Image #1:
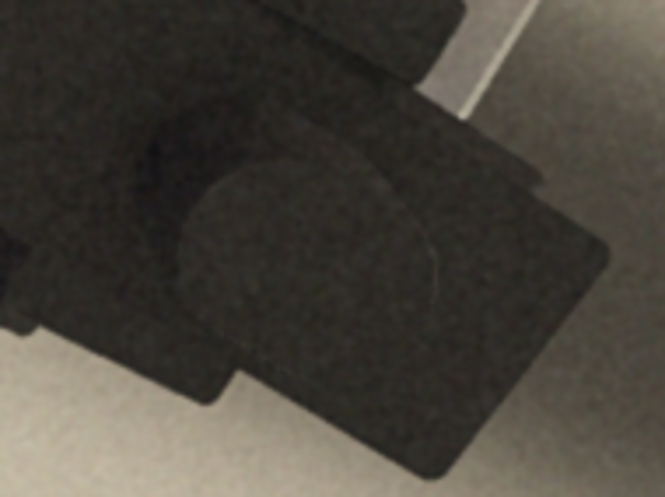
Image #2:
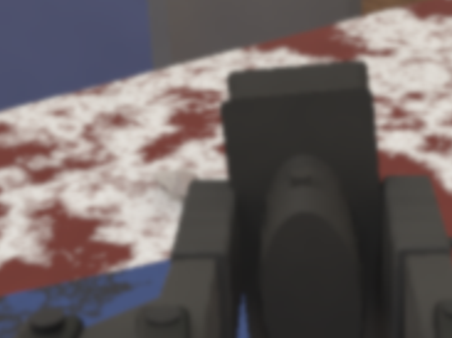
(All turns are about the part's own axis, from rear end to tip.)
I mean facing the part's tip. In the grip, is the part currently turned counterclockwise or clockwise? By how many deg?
clockwise, 4°
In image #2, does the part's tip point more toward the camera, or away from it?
away
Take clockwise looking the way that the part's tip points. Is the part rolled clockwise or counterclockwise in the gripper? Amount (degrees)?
counterclockwise, 4°
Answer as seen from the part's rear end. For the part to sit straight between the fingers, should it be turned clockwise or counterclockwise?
clockwise
